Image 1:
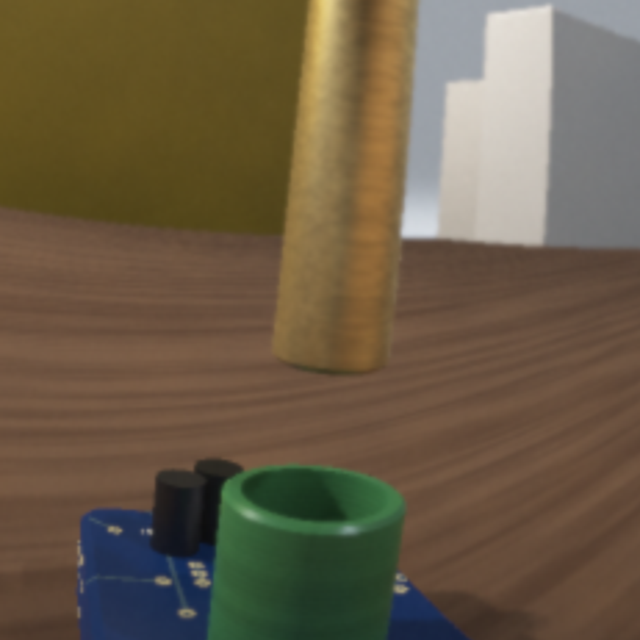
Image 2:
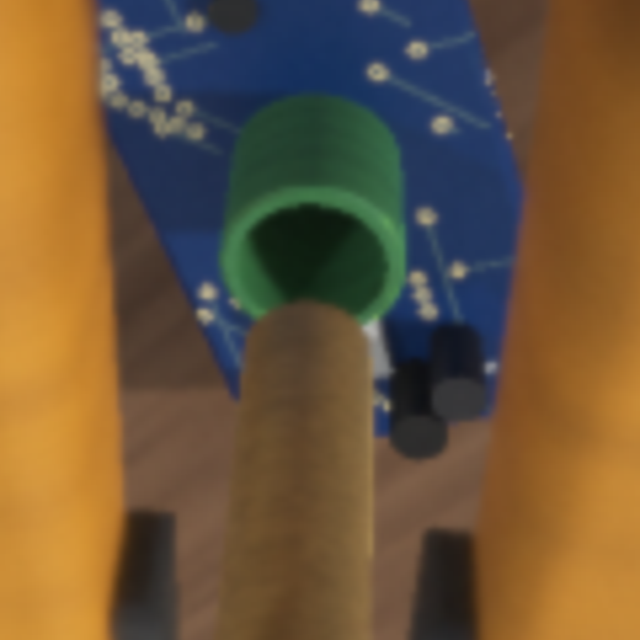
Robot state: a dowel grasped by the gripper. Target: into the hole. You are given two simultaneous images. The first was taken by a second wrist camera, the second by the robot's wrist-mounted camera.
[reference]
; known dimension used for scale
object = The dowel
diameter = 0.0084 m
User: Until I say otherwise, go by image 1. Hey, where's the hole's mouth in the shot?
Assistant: (314, 493)
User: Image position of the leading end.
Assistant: (330, 363)
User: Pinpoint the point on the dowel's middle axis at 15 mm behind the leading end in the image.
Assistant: (349, 168)
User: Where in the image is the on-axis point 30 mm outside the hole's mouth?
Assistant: (354, 117)
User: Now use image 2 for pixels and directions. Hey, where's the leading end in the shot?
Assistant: (308, 348)
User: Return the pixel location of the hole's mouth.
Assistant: (312, 266)
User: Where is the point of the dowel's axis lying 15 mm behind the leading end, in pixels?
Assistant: (301, 491)
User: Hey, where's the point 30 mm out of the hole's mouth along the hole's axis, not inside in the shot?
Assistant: (298, 537)
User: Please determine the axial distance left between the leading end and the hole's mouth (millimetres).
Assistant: 11.1
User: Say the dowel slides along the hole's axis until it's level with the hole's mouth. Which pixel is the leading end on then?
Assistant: (312, 263)
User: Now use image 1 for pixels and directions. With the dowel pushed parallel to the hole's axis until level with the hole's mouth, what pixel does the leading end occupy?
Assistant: (315, 494)
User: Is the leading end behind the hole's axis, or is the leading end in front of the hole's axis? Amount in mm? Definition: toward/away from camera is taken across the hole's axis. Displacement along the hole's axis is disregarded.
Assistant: 0.2 mm in front
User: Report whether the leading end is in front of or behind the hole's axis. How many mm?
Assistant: 0.2 mm in front
